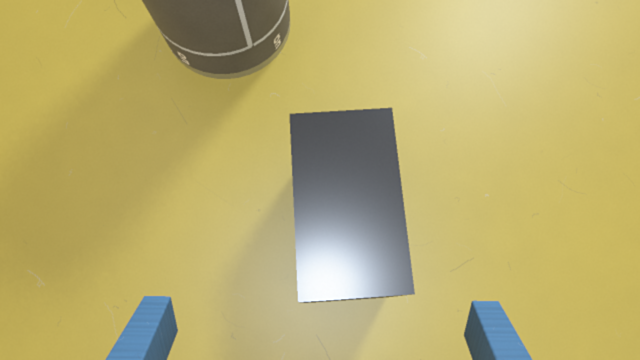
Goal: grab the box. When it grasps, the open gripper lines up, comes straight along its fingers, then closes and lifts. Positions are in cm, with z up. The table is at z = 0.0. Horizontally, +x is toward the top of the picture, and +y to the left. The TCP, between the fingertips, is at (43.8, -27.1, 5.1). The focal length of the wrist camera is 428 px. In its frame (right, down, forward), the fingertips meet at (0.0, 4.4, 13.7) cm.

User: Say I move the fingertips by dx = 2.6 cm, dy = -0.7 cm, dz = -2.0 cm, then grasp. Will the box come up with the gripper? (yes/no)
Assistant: yes

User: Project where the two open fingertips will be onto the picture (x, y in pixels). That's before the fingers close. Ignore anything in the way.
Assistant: (216, 241) and (462, 244)

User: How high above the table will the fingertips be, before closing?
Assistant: 3.1 cm

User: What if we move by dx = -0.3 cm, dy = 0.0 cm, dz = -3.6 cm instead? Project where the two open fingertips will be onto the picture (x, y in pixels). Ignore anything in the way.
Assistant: (203, 321) and (438, 324)

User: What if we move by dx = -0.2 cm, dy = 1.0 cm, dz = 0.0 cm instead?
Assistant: (142, 319) and (435, 323)

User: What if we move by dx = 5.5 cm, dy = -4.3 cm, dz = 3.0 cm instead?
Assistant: (308, 118) and (632, 122)

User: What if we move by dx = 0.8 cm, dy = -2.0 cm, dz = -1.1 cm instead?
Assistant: (242, 291) and (511, 294)

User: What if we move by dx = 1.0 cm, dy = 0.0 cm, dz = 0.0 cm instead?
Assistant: (177, 283) and (464, 288)

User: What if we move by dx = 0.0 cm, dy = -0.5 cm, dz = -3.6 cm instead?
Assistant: (215, 312) and (449, 316)

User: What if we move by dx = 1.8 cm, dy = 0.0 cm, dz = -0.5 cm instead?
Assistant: (184, 259) and (457, 262)
